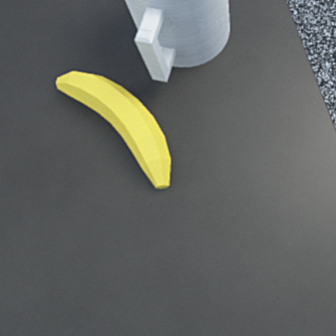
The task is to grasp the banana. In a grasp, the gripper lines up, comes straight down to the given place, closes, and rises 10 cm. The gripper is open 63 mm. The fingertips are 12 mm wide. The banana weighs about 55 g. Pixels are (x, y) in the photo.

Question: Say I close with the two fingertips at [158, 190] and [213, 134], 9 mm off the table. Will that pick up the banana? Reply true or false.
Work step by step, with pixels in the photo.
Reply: Way in: clear.
The fingers overlap it by 4 mm from their tips.
They meet a corner or a slope.
That's too steep for friction to hold.
Answer: false
